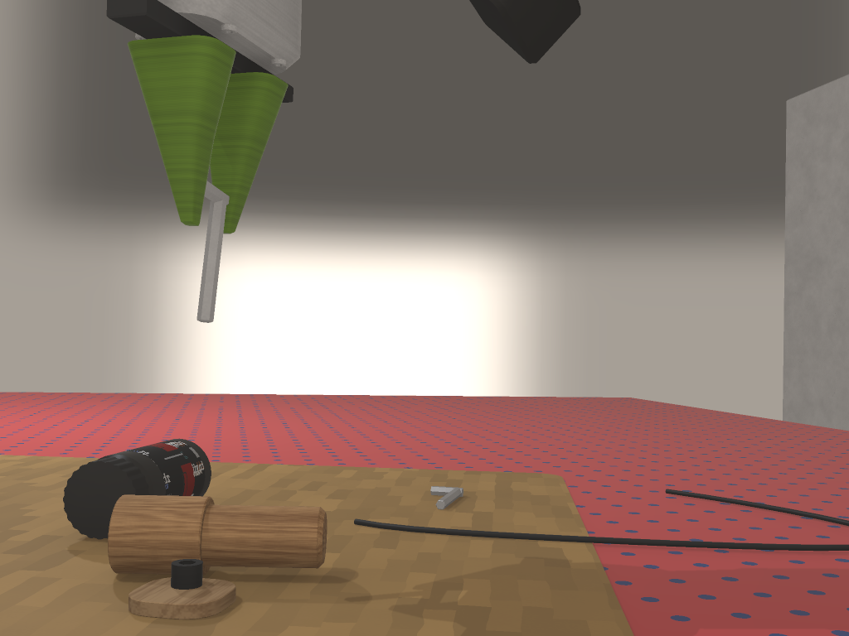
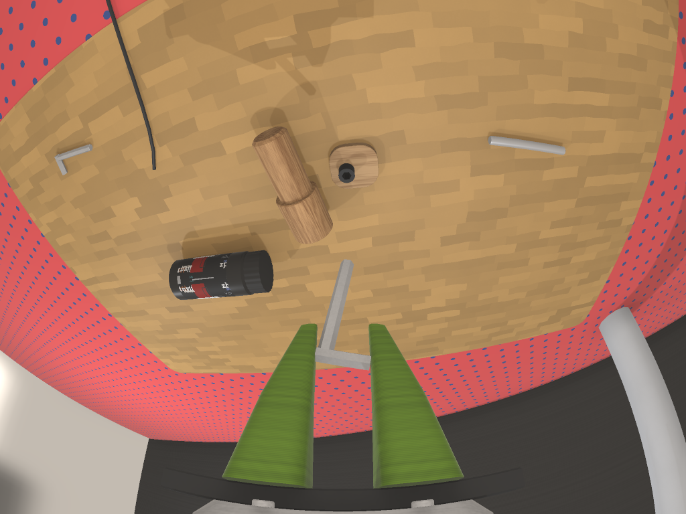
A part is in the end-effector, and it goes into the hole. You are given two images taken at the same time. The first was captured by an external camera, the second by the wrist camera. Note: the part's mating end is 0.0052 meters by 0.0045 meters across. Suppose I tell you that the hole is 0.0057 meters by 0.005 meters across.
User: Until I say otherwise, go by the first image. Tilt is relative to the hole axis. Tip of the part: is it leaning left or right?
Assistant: Left.
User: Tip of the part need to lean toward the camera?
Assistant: No
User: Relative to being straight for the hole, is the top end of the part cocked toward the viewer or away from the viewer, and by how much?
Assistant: Away from the viewer, 10°
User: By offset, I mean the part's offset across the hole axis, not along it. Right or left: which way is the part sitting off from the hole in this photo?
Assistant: right
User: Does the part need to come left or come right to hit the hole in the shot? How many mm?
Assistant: Left, 3 mm
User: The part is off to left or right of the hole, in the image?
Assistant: Right
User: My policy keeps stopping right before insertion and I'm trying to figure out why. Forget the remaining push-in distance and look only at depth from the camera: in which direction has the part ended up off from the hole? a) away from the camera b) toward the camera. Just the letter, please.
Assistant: b
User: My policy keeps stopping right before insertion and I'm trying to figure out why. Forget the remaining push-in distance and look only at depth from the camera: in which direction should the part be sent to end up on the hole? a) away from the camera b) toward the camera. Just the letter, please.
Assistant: a
